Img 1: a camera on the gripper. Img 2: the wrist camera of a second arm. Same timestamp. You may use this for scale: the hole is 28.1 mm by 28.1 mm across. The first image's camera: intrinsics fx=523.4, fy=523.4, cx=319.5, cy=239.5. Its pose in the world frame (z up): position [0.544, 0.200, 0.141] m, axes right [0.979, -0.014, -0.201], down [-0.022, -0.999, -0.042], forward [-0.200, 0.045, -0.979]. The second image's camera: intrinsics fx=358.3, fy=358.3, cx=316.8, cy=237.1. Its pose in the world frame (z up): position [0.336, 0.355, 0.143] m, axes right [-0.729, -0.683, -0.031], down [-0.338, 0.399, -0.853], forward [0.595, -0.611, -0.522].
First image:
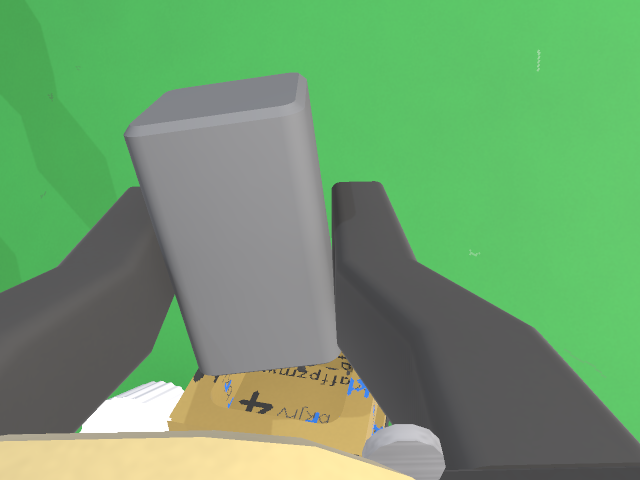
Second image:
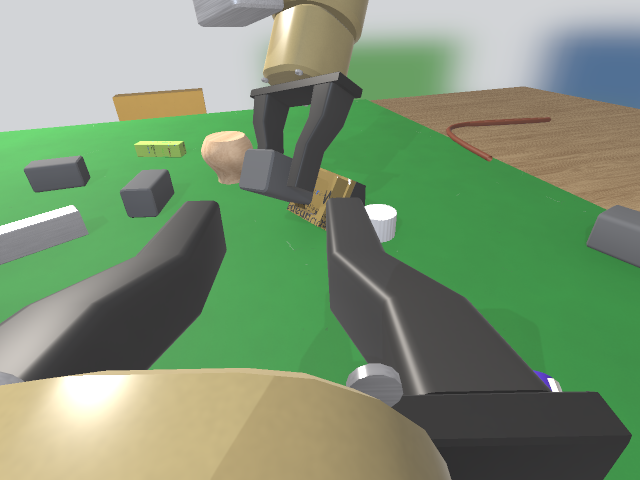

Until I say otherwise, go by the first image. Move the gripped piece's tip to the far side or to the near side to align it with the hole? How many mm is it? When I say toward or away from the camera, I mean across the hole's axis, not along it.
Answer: 3.1 mm to the far side
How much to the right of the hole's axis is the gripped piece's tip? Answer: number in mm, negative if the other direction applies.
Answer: -2.4
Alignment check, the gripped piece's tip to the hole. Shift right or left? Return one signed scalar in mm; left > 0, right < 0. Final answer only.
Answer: -2.4
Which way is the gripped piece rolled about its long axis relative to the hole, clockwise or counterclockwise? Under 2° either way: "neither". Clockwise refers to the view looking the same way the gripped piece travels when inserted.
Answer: Counterclockwise
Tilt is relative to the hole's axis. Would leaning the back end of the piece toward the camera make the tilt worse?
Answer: No
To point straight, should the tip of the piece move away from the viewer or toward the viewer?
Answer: away
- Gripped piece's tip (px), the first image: (274, 328)
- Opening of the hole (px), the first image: (288, 366)
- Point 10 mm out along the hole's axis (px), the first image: (286, 331)
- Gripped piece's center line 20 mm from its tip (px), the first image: (255, 242)
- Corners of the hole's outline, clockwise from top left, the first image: (250, 319), (361, 334), (338, 426), (203, 404)
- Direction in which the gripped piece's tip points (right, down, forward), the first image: [0.14, 0.87, 0.47]
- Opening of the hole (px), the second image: (310, 194)
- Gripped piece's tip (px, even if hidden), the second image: (301, 185)
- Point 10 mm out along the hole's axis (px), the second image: (301, 190)
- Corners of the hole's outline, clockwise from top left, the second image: (306, 172), (330, 182), (315, 217), (293, 205)
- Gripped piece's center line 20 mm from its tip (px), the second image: (283, 179)
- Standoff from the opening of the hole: 13.4 mm
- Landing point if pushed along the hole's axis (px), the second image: (313, 190)
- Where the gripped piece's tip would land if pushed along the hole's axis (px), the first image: (278, 377)
